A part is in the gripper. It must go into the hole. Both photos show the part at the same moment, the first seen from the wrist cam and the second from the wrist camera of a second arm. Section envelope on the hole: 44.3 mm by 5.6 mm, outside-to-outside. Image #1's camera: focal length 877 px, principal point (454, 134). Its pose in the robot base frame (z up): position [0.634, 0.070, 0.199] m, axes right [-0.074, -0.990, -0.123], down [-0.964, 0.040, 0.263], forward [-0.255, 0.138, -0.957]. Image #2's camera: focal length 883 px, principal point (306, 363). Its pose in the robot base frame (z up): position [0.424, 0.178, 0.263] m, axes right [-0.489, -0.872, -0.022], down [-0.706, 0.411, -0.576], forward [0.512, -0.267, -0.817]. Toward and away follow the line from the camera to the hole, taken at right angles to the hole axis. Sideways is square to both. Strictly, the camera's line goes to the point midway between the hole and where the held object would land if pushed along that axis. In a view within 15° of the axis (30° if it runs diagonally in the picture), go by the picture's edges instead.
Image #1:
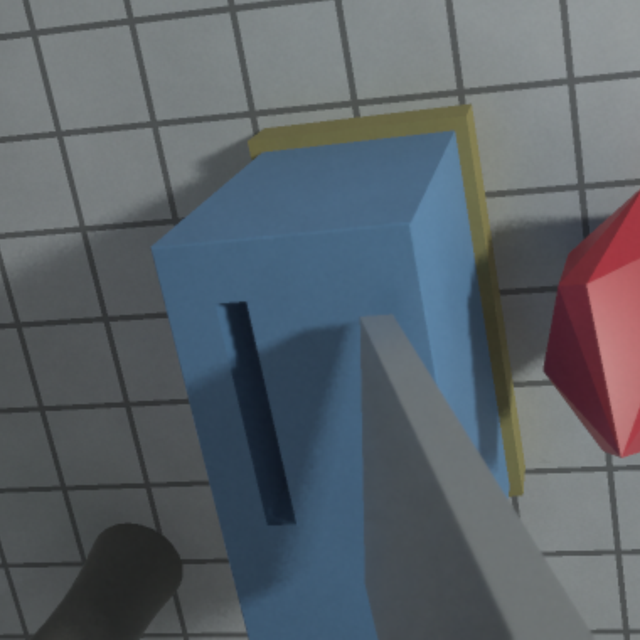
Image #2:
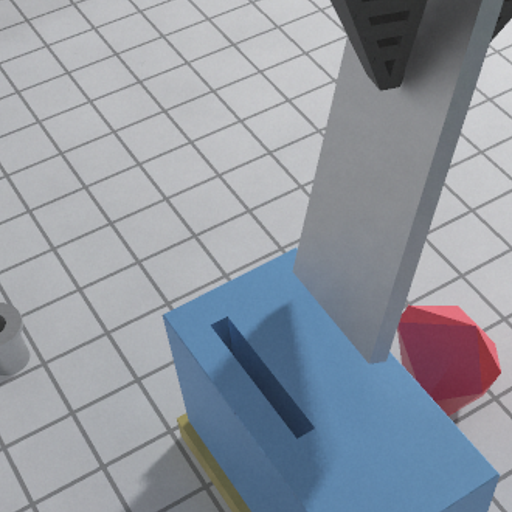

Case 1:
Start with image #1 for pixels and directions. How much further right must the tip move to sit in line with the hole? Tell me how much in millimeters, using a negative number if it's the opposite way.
-20.7

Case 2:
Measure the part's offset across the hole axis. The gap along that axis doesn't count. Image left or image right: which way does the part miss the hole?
Image right

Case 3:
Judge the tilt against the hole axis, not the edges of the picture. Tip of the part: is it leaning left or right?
Left.

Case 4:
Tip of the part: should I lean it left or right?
Right.

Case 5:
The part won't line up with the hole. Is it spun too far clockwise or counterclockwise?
It's spun 9° too far clockwise.

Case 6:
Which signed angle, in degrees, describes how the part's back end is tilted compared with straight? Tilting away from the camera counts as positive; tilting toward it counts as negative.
-19°

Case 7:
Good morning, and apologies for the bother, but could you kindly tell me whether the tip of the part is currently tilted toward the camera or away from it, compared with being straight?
Away

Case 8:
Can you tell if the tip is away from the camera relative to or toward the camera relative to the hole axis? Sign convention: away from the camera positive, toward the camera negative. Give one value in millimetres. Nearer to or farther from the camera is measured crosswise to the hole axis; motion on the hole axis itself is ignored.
-12.0

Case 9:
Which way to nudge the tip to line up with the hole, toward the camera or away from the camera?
Away
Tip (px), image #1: (378, 449)
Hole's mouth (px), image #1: (257, 417)
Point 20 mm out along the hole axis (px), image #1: (213, 492)
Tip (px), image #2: (336, 314)
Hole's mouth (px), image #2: (260, 374)
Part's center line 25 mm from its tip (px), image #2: (359, 231)
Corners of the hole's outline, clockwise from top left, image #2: (210, 325), (227, 316), (315, 428), (297, 438)
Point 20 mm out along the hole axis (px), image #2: (255, 329)
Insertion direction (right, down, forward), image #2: [0.02, 0.58, 0.82]
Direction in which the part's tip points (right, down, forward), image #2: [-0.21, 0.80, 0.56]
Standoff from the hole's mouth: 9.8 mm
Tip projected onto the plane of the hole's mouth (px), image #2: (336, 336)
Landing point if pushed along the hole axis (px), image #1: (390, 414)

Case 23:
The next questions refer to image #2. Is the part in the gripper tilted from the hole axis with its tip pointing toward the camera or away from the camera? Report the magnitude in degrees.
19° toward

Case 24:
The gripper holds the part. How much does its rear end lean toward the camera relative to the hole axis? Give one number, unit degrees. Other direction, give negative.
-19

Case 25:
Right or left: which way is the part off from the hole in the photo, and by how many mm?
Right, 21.0 mm

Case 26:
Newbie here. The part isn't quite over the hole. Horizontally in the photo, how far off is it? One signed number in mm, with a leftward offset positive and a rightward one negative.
-21.0 mm
